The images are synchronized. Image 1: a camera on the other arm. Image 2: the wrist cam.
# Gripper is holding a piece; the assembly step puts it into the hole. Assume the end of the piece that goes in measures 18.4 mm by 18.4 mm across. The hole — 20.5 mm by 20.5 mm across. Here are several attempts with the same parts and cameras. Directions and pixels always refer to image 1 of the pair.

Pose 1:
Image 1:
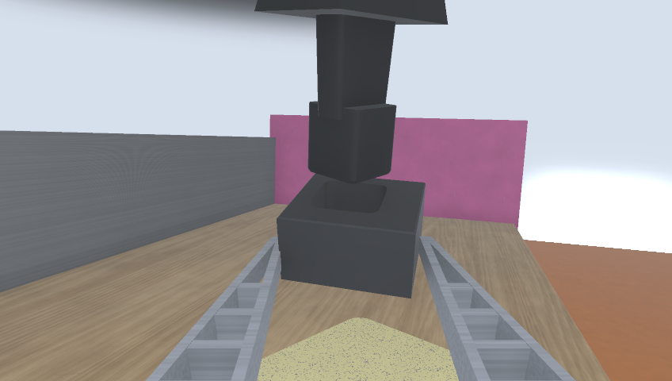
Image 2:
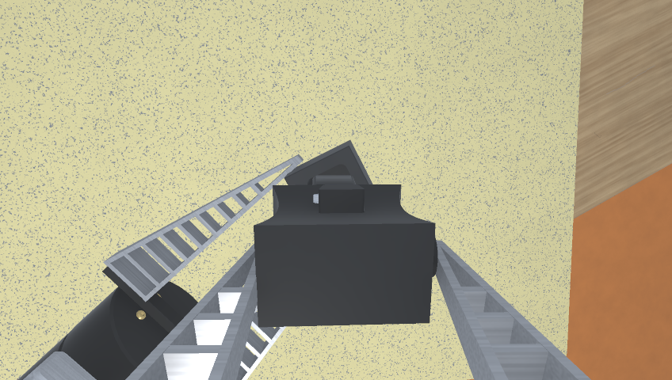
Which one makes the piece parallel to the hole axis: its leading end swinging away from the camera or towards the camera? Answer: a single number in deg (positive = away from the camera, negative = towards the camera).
5
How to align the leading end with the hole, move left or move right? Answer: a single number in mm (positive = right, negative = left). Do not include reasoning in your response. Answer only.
0.0
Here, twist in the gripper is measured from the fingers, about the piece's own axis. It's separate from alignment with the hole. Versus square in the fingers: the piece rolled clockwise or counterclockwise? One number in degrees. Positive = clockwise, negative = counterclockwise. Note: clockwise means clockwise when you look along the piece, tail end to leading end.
0
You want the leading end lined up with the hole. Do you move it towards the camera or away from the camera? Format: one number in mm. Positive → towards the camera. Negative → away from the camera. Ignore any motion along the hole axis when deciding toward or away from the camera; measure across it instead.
0.0
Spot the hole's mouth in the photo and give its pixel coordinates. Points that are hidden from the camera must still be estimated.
(349, 195)
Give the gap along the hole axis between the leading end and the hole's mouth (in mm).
7.6 mm

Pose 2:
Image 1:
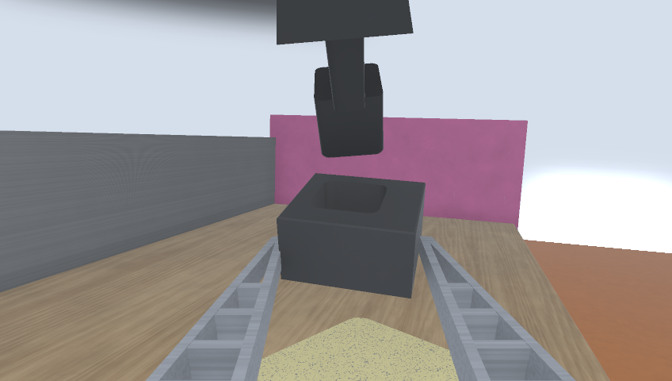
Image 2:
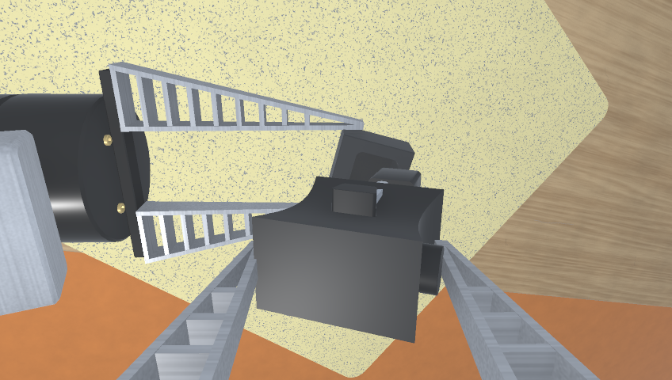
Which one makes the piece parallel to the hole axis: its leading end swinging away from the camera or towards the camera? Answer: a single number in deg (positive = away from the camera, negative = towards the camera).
-20
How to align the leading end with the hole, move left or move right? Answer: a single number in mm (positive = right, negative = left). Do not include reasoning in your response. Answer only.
-0.5
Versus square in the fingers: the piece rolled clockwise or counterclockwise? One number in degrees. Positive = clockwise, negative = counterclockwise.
1
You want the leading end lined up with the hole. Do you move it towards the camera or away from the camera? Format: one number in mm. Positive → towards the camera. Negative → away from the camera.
10.9
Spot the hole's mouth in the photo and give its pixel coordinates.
(349, 195)
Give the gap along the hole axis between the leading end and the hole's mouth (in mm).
14.5 mm

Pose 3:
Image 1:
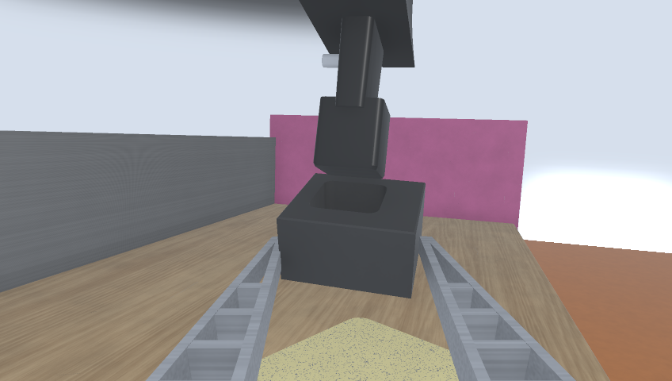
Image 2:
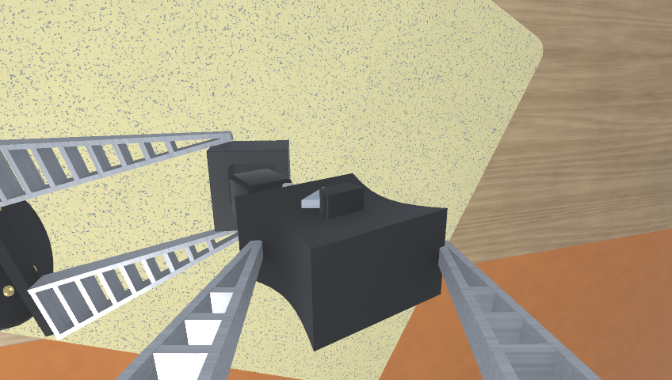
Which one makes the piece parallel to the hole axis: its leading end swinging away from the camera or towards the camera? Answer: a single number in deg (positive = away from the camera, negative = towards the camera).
30
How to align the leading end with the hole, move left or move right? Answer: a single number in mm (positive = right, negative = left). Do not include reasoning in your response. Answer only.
-0.1
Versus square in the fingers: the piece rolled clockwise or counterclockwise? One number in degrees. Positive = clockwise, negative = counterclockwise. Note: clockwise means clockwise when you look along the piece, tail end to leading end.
0
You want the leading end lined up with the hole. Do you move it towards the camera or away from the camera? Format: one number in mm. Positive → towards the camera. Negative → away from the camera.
0.1
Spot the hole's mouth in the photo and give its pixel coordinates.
(349, 195)
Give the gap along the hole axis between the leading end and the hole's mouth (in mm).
7.4 mm
